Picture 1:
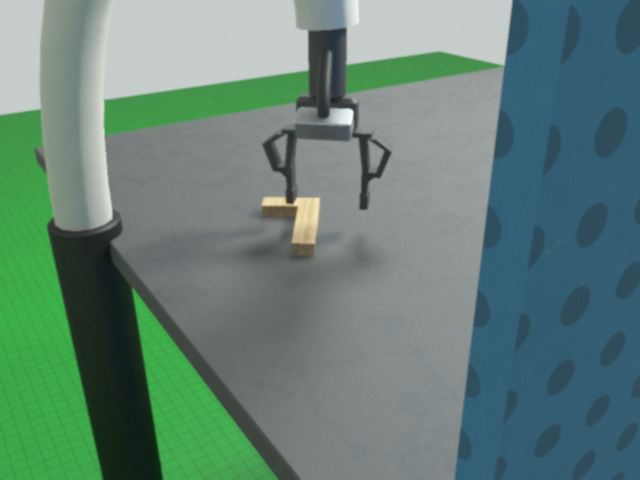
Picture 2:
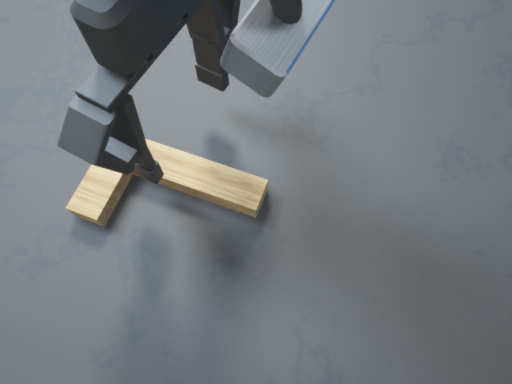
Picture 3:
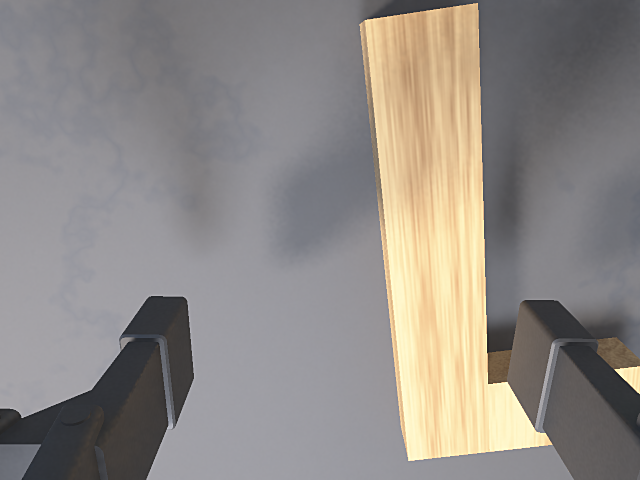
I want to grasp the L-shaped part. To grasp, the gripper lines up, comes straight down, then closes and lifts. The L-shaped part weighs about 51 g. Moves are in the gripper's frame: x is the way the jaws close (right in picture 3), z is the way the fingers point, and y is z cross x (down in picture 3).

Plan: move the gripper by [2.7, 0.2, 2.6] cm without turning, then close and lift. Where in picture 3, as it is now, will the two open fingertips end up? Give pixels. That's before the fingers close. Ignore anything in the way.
[299, 301] and [567, 303]

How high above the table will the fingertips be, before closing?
0.9 cm

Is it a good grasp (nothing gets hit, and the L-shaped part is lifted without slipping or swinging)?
Yes.
